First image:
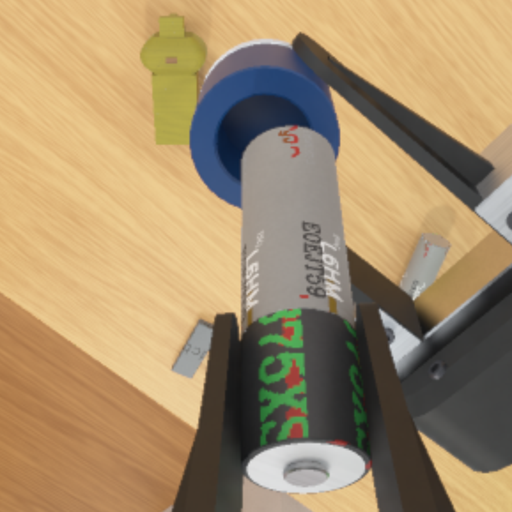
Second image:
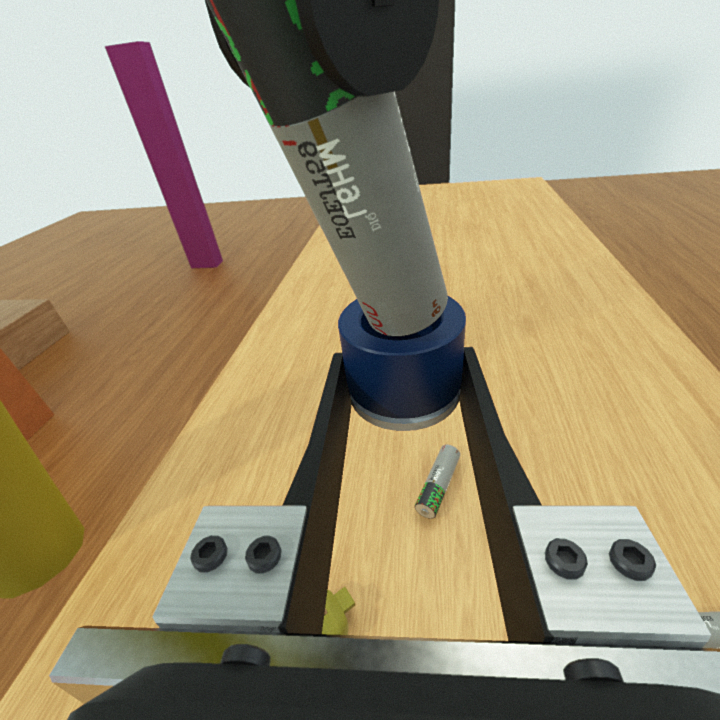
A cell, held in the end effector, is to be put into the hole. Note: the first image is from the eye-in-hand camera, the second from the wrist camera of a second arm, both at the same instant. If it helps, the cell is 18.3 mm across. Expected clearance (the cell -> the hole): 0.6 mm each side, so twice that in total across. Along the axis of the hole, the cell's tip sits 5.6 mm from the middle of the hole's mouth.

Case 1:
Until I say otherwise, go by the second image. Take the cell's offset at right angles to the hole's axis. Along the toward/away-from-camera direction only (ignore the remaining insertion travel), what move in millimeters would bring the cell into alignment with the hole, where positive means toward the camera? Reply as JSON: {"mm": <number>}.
{"mm": -4.9}
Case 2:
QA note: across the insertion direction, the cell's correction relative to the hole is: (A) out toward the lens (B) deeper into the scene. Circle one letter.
B
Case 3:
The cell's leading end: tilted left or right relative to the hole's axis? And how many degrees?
Right, 14°
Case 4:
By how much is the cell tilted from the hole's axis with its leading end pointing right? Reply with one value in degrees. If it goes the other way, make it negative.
14
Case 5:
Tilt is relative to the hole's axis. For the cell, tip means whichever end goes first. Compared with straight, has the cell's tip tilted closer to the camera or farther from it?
Farther from the camera.
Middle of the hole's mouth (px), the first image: (264, 144)
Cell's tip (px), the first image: (288, 163)
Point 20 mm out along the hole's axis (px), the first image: (263, 182)
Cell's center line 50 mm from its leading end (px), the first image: (300, 378)
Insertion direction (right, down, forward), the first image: [0.05, -0.56, 0.83]
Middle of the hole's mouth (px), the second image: (400, 315)
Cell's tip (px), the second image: (406, 305)
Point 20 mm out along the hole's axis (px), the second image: (396, 233)
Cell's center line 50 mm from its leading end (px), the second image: (303, 34)
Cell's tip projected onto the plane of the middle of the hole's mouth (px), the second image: (407, 326)
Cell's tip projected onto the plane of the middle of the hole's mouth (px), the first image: (287, 153)
